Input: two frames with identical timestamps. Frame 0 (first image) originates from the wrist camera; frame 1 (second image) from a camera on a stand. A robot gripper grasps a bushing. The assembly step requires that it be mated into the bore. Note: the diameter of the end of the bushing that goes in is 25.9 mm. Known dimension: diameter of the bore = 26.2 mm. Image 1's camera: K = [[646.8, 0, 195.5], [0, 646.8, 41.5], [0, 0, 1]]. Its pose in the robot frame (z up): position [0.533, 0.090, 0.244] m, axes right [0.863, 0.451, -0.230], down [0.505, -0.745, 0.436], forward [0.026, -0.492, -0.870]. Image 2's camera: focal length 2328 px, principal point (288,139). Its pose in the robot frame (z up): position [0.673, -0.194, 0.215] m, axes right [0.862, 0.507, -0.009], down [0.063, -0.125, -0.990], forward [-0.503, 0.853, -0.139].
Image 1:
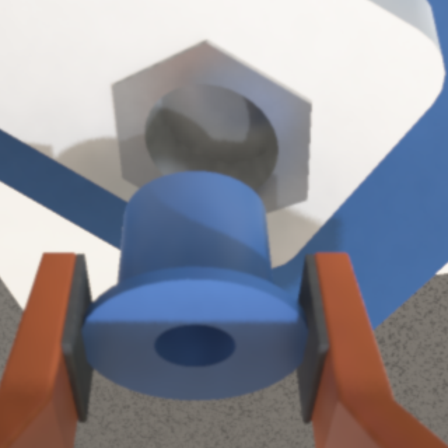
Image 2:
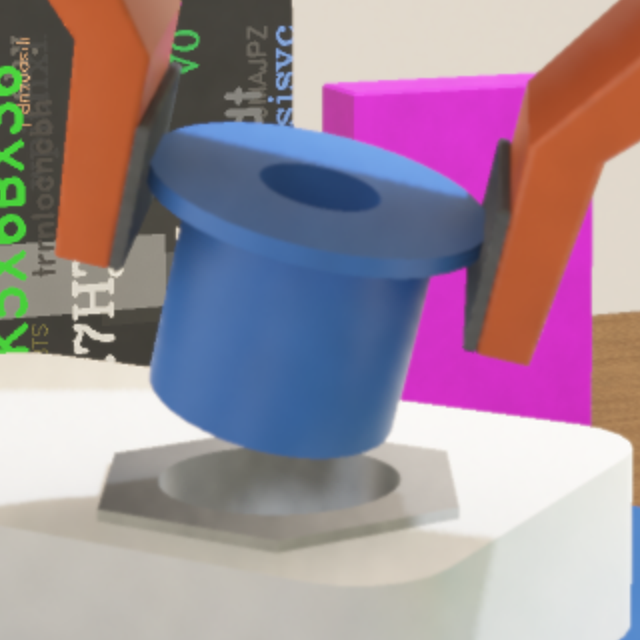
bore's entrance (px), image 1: (210,143)
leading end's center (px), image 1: (195,219)
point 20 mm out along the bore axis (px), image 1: (184,213)
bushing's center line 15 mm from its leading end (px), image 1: (195,294)
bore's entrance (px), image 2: (279,478)
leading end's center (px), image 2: (271,397)
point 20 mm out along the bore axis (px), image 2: (277,297)
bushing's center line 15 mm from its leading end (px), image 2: (302,266)
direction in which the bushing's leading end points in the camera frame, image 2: [-0.21, 0.93, 0.31]
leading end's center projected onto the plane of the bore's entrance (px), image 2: (272,503)
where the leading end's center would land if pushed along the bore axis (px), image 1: (208,181)
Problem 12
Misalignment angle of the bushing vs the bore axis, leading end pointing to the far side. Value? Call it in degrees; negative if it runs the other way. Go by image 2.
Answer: 11
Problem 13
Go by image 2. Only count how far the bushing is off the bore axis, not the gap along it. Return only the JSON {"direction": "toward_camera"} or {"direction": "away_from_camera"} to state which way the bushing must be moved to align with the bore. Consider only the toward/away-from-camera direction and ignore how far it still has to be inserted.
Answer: {"direction": "away_from_camera"}
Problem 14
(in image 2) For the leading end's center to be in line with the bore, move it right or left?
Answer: right
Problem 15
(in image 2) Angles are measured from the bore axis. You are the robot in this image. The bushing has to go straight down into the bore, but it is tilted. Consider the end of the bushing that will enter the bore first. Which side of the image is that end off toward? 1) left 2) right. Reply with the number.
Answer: 1
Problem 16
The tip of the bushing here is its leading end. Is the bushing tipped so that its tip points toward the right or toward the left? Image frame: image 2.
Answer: Its tip points toward the left.
